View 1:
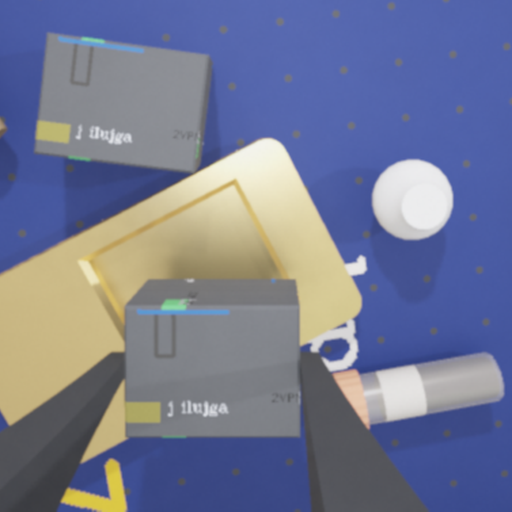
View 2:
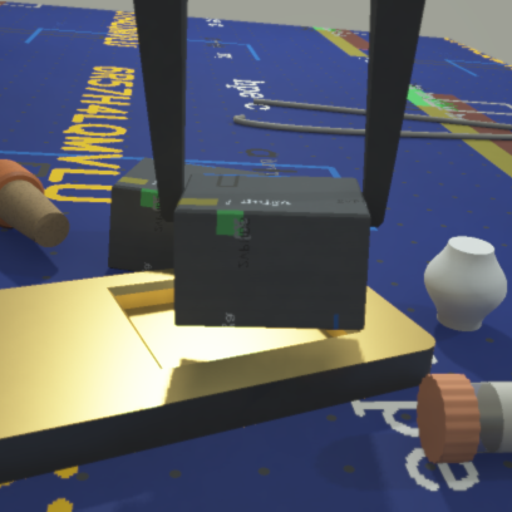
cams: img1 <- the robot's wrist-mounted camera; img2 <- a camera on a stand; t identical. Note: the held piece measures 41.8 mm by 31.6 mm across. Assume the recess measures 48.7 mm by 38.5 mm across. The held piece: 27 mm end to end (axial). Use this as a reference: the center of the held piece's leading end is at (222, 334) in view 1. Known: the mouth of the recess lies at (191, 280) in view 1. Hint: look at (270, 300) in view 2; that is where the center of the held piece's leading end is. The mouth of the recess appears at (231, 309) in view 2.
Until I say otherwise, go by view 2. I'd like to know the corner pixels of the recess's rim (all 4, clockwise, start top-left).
(115, 289), (280, 267), (351, 329), (165, 363)
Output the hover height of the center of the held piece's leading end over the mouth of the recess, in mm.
9.5 mm
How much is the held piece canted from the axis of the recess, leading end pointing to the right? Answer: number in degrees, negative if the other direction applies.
+4
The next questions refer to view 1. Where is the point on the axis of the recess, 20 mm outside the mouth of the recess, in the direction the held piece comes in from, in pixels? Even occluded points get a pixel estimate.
(185, 303)
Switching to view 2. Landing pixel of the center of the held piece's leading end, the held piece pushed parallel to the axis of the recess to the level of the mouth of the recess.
(266, 336)
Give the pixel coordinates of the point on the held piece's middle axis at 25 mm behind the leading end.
(273, 199)
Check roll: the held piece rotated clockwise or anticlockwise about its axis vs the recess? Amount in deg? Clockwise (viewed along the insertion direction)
clockwise, 28 deg
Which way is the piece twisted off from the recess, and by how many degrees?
Clockwise, 28°
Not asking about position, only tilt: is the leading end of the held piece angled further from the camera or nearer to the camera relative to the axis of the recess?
nearer
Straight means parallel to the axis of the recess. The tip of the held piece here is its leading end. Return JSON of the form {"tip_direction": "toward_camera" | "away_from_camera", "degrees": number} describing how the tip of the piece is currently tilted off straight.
{"tip_direction": "toward_camera", "degrees": 3}
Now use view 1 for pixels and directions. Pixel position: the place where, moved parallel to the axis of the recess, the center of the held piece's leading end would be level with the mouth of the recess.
(223, 321)
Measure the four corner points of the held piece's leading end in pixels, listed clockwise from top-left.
(150, 280), (293, 281), (293, 387), (151, 387)
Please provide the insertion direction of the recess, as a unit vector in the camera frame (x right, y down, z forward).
[-0.07, -0.07, 1.00]
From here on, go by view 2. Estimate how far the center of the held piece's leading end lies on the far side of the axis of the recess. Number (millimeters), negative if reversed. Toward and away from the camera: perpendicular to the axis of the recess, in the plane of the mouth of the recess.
-12.7
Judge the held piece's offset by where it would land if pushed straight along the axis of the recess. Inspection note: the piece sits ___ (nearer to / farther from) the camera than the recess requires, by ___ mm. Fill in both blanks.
Nearer to, 12.7 mm
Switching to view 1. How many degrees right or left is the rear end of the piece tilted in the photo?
4° left.
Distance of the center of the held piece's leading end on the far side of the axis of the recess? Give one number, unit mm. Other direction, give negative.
+11.1
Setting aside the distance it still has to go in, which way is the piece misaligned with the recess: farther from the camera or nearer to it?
Farther
